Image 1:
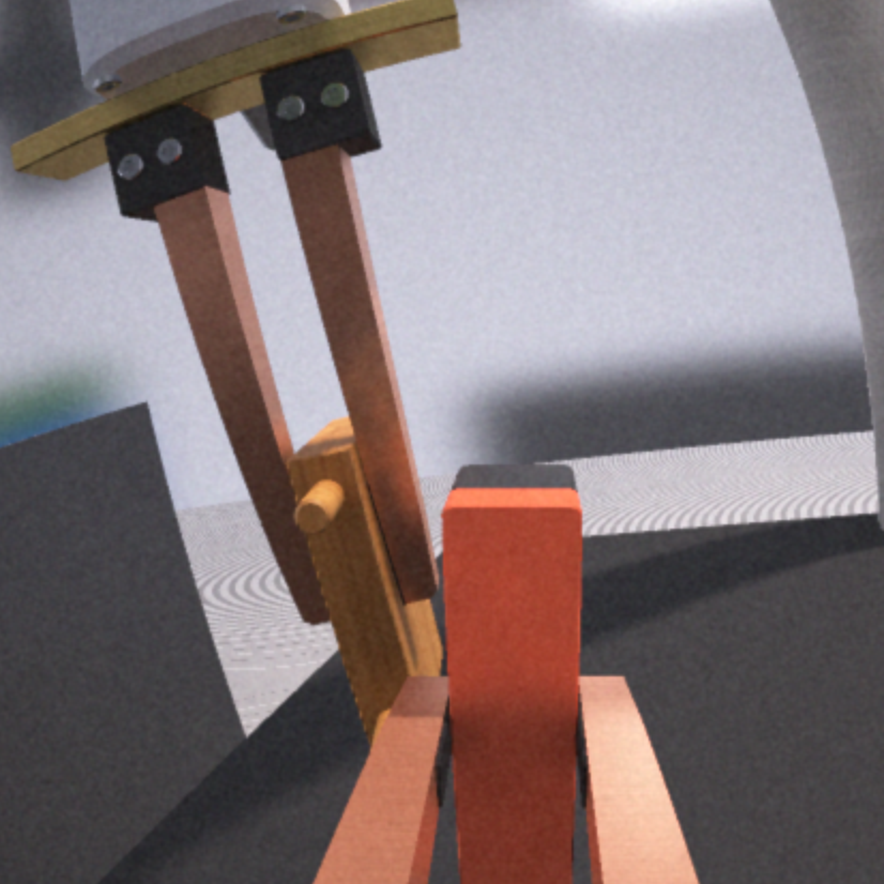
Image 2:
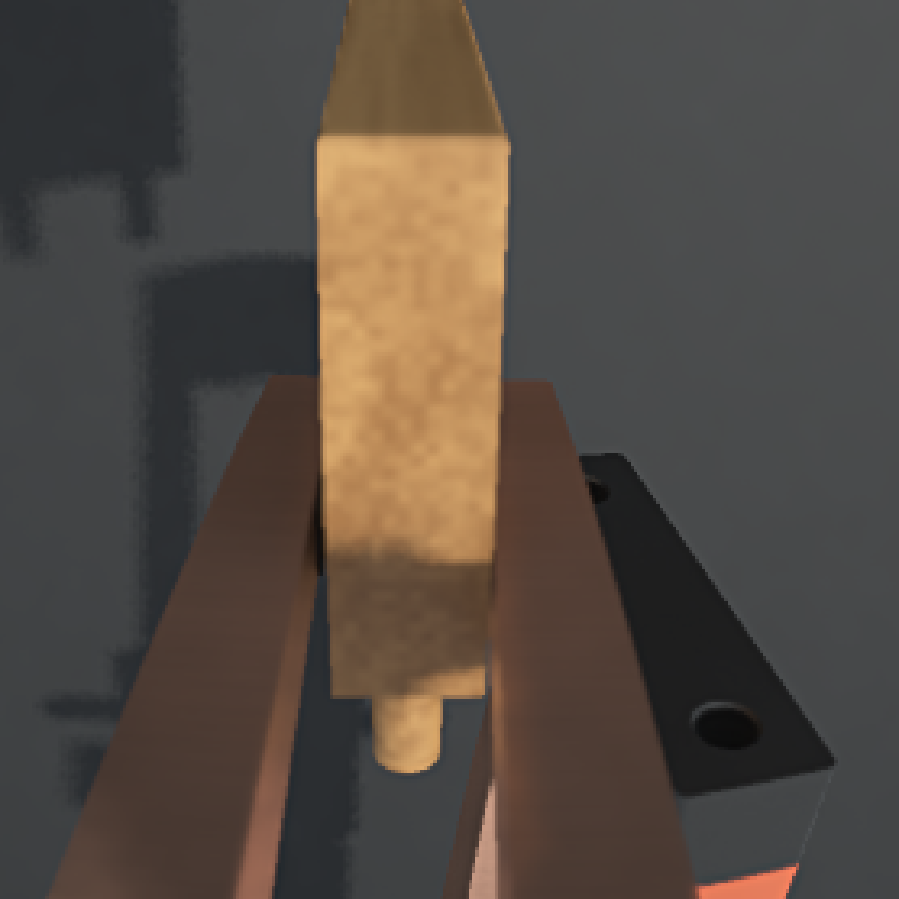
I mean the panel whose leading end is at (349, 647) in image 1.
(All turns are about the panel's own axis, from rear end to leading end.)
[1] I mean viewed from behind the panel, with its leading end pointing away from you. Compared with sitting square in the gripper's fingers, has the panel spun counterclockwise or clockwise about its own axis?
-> counterclockwise

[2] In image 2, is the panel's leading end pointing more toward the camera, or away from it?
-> away

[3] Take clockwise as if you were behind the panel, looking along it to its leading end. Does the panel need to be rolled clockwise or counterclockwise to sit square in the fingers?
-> clockwise

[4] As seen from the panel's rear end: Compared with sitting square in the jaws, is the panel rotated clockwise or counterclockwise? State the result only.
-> counterclockwise
